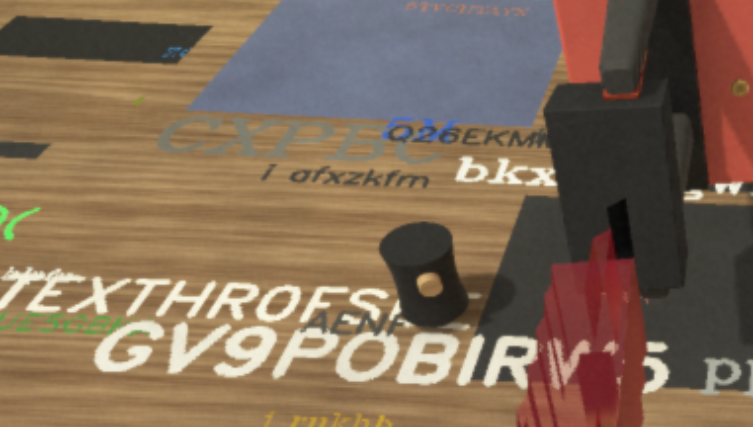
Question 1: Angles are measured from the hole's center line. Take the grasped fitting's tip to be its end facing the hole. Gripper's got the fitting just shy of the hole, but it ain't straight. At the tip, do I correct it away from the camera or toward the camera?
Away

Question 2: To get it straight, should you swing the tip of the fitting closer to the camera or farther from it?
farther

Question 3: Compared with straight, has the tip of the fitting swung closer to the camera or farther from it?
closer

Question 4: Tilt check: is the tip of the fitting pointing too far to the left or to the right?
left

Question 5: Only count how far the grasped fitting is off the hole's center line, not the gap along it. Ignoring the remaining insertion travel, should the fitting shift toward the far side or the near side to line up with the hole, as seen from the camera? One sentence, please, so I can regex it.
It should shift toward the far side.

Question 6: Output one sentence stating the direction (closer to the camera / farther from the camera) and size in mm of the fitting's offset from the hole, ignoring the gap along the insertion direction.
The fitting is 2.4 mm closer to the camera.

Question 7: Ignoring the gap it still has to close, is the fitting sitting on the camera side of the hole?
Yes

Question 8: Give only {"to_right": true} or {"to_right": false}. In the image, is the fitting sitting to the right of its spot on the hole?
{"to_right": false}
